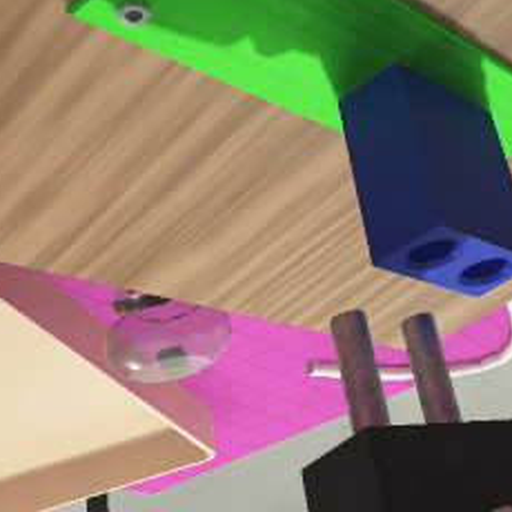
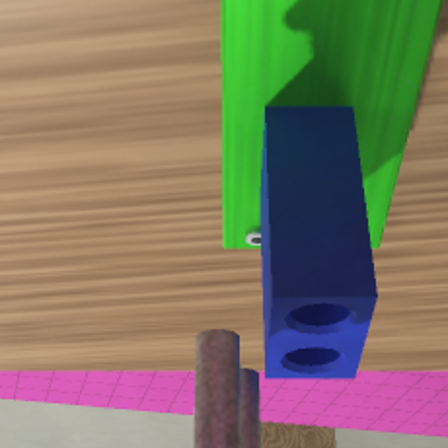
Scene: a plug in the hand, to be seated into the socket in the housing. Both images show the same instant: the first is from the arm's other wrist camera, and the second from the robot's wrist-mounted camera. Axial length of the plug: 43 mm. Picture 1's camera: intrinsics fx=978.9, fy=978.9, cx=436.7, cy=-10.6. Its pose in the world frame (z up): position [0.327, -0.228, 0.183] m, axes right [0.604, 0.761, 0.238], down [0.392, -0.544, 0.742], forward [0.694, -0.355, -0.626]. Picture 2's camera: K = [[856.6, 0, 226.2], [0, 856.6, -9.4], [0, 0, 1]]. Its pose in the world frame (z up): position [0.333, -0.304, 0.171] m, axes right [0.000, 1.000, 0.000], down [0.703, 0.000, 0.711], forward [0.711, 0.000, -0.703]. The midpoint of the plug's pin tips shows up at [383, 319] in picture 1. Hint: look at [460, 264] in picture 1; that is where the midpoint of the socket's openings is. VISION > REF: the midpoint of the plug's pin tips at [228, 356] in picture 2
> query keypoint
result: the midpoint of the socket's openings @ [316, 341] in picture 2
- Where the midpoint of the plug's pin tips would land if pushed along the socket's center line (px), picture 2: [228, 321]
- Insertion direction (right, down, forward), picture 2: [0.00, -0.71, 0.70]
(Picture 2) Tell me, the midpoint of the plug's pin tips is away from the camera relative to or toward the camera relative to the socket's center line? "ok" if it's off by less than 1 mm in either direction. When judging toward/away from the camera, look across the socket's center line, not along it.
Toward
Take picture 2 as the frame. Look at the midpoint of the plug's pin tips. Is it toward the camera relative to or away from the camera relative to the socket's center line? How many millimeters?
Toward, 6.0 mm
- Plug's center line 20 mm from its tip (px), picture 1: [422, 477]
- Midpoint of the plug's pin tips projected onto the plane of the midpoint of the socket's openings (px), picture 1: [377, 290]
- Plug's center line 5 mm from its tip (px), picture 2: [228, 404]
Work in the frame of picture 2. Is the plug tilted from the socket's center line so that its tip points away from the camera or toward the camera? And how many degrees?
Toward, 3 degrees
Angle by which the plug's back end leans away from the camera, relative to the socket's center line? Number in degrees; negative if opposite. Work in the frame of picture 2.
3
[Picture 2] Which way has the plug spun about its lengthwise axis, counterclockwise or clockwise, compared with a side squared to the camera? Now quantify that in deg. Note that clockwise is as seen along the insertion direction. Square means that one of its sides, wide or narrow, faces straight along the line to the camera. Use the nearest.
Counterclockwise, 11 degrees
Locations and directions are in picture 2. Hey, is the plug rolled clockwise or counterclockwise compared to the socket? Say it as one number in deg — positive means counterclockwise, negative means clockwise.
12
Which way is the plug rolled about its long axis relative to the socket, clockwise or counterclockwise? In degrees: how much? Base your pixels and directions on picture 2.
Counterclockwise, 12 degrees
